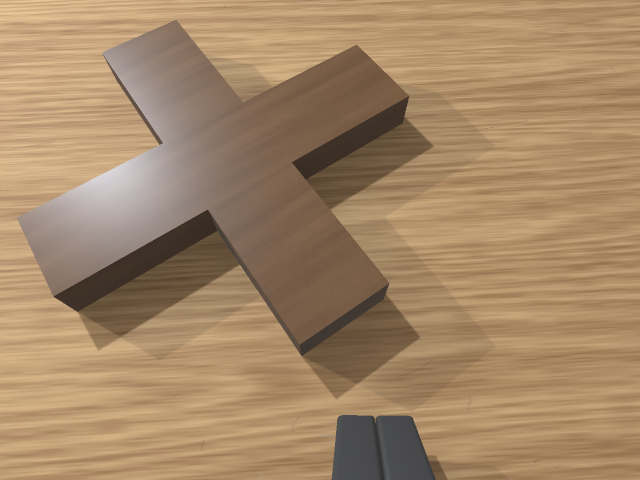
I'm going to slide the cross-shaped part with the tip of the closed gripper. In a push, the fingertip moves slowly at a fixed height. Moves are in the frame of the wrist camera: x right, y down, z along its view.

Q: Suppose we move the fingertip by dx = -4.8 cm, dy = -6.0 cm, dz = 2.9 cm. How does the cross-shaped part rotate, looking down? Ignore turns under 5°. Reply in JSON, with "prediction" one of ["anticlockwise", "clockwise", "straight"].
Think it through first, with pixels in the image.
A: The push goes from [374, 436] to [212, 206].
In the image, it goes mostly up.
The center of mass is at [230, 165].
The push's line passes left of the center of mass.
Pushing up, left of the center of mass, turns it clockwise.
Answer: {"prediction": "clockwise"}

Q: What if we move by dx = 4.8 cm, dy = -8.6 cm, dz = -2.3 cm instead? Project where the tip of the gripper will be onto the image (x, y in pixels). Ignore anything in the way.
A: [620, 60]
